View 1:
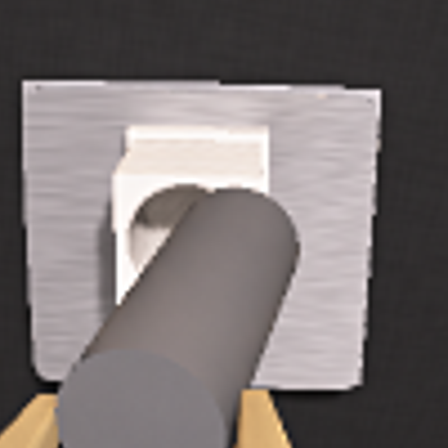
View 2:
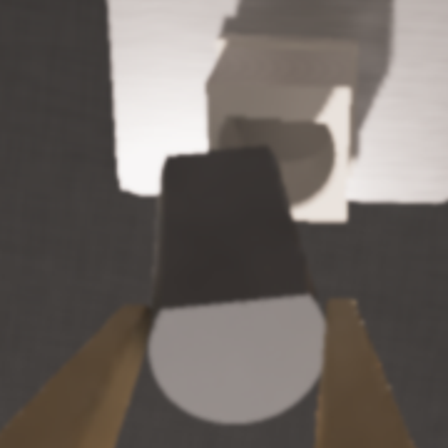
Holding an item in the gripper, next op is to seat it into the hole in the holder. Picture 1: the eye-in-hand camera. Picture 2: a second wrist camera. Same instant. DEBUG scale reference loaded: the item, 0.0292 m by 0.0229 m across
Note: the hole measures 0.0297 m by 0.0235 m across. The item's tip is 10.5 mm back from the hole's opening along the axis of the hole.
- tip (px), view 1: (237, 245)
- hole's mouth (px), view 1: (186, 245)
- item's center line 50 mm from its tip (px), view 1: (186, 339)
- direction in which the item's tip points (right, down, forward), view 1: [0.13, -0.41, 0.90]
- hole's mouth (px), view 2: (277, 154)
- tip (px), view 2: (220, 182)
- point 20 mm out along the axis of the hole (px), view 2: (270, 182)
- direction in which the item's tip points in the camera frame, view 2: [-0.20, -0.37, 0.91]
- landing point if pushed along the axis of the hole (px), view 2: (225, 167)
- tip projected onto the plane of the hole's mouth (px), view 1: (239, 231)

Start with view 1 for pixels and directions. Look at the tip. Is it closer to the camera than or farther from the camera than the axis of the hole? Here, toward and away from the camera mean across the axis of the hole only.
closer

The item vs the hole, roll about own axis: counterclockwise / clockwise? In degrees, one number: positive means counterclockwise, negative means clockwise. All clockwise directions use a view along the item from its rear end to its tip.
4

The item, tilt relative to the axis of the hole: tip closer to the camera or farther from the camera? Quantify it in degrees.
closer, 3 deg

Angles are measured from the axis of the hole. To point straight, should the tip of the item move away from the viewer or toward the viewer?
away

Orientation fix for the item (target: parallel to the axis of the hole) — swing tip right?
no

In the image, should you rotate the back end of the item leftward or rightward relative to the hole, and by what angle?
Rightward, 9°

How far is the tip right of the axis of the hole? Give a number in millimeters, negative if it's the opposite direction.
12.2
